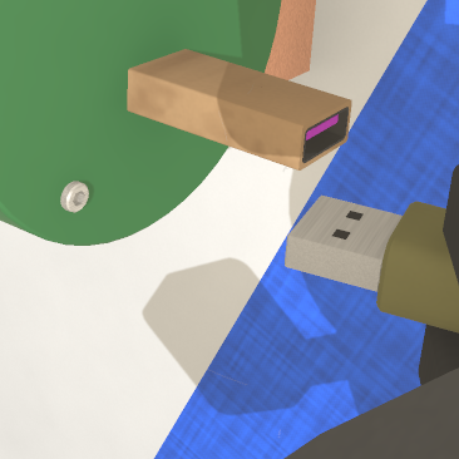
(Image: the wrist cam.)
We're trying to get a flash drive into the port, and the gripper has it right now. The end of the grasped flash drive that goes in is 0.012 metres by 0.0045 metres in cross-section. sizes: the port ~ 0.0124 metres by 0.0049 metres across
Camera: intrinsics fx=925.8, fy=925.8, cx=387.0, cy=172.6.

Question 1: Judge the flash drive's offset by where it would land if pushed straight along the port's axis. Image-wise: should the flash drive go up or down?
Up

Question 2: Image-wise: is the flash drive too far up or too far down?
Too far down

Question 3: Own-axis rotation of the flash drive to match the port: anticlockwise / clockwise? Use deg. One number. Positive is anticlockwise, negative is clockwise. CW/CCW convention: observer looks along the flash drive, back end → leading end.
0

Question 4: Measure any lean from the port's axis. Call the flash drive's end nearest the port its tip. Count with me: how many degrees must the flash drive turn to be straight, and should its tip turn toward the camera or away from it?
10 degrees, away from the camera.

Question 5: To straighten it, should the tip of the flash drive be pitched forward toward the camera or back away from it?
The tip should be pitched back away from the camera.

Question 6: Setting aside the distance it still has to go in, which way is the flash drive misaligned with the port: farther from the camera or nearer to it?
Nearer

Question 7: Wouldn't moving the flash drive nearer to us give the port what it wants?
No

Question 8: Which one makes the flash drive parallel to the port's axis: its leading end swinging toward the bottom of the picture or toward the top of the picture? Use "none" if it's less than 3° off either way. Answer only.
up

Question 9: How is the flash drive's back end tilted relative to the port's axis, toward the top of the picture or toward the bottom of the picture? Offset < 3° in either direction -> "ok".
up
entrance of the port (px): (326, 134)
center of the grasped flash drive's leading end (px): (302, 229)
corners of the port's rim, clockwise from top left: (306, 131), (347, 108), (344, 136), (303, 161)
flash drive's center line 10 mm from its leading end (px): (379, 249)
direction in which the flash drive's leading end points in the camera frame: [-0.95, -0.23, 0.19]

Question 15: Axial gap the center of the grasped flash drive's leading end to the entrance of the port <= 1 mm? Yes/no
no
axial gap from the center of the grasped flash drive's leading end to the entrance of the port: 12 mm
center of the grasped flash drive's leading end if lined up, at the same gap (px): (397, 157)
